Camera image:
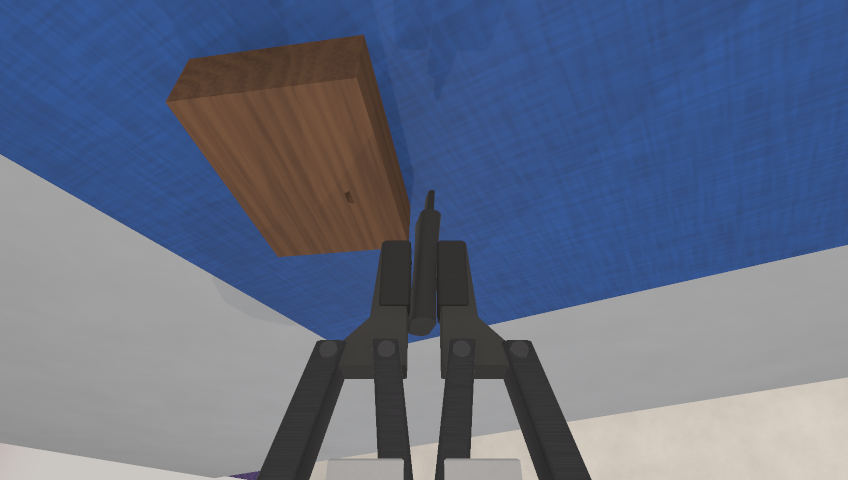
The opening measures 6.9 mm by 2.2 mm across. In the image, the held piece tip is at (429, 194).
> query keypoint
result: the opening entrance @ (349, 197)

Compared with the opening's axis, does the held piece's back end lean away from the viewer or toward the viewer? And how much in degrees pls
0°

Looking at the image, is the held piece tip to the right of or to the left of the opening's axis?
right

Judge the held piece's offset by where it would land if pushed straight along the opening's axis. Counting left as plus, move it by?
27.9 mm

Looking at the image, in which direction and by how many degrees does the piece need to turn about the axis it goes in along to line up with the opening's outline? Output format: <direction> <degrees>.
counterclockwise 25

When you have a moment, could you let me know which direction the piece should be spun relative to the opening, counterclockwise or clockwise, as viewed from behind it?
Counterclockwise

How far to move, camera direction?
7.6 mm away from the camera.

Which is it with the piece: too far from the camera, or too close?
Too close to the camera, 7.6 mm.
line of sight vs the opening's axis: 49°
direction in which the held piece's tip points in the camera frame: [0.05, -0.81, 0.59]
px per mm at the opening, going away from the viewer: 1.8
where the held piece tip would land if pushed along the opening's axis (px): (429, 190)
